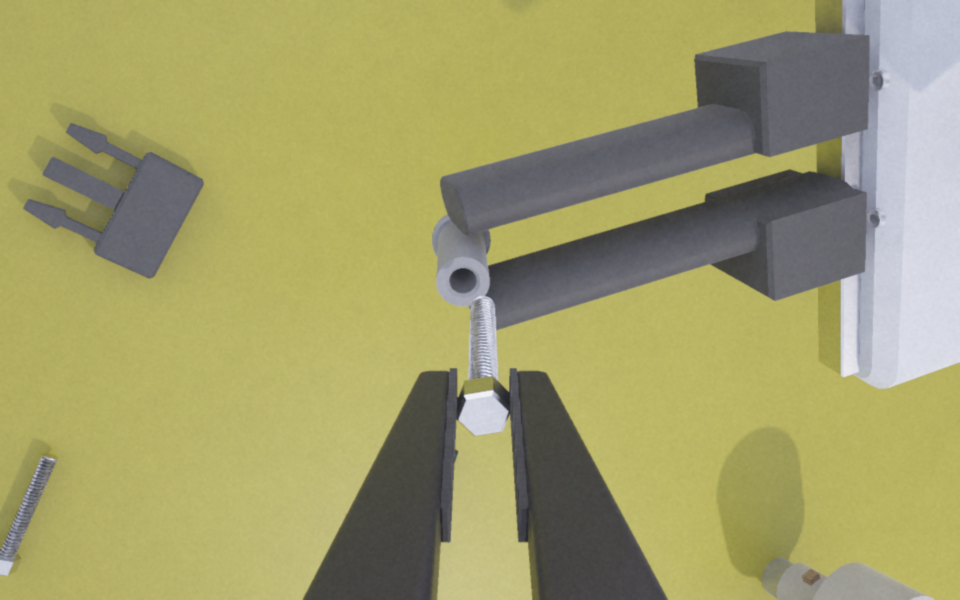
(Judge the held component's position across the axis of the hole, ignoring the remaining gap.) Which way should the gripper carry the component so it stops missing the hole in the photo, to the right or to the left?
It should carry it to the left.
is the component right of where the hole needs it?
yes
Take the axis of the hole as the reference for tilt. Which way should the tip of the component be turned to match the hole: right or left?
Left
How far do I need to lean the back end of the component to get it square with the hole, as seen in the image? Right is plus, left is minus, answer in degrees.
2°
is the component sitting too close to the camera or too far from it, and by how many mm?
too far from the camera, 2.2 mm
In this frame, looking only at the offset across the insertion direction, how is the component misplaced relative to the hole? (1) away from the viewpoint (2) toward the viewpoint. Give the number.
1
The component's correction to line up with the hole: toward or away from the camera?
Toward
